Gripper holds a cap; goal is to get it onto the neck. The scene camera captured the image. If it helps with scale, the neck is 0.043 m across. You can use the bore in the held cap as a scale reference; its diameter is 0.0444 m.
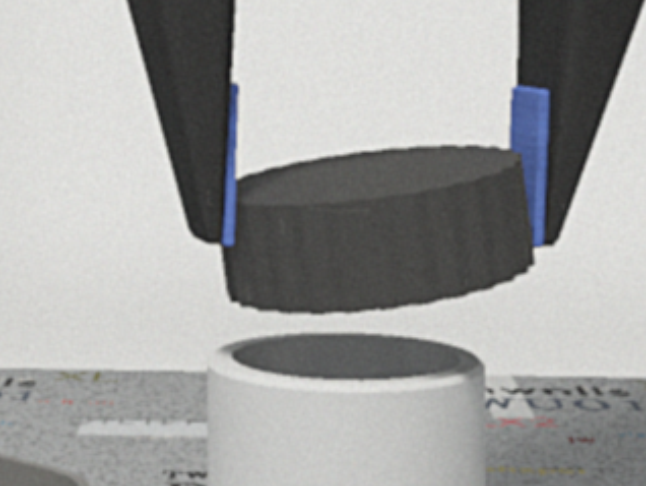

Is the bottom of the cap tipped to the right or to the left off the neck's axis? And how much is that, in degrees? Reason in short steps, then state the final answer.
Bottom at (379, 276)
10 mm back along its center line: (370, 213)
If it were straight, that would be at (379, 212)
The difference has a component of 8.4 px to the left
At about 6.5 px/mm, that's 8.4 / 6.5 = 1.3 mm
Its top leans asin(1.3 / 10) = 7° that way, so its bottom points to the right
=> Right, 7°

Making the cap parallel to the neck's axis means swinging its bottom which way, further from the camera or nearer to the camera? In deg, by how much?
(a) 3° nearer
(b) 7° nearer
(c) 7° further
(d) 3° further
a

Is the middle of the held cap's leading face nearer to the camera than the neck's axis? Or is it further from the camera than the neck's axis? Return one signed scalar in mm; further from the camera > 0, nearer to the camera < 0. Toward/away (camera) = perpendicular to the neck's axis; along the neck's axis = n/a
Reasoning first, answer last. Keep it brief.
Bottom at (379, 276), neck at (344, 356)
Gap along the axis ≈ 12.4 mm
Pushed straight on, it lands at (379, 355)
Its miss has a component of 2.2 px further from the camera
Scale that way ≈ 1.27 px/mm
Offset = 2.2 / 1.27 = 1.7 mm
=> 1.7

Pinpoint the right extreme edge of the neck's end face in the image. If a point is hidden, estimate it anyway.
(479, 359)

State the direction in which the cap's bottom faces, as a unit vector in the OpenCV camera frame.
[0.14, 0.99, 0.07]

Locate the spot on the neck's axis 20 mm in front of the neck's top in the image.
(344, 228)

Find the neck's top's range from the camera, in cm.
32.1 cm
